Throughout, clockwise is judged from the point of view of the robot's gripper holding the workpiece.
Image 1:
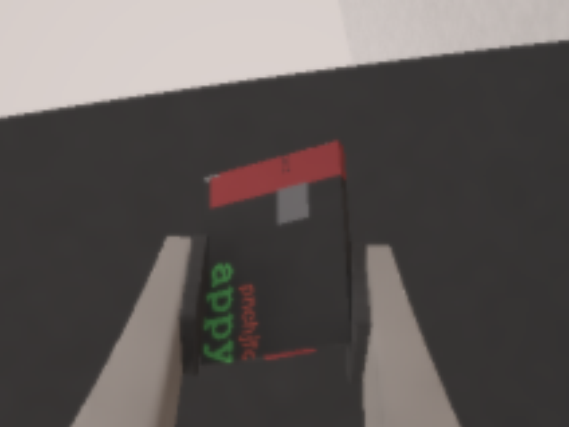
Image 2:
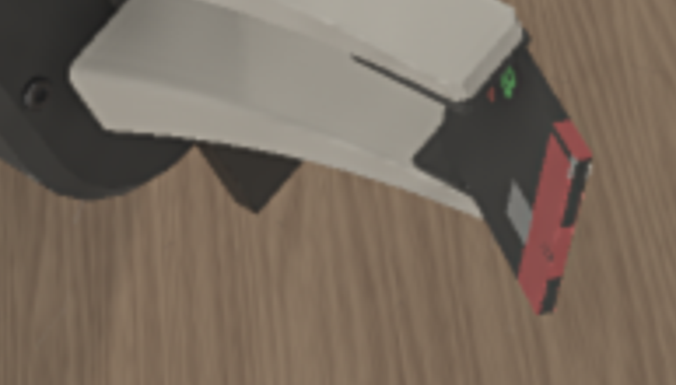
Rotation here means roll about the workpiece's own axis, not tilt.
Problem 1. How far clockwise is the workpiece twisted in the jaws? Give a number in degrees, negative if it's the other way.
-28
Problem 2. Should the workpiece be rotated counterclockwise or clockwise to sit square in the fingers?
clockwise
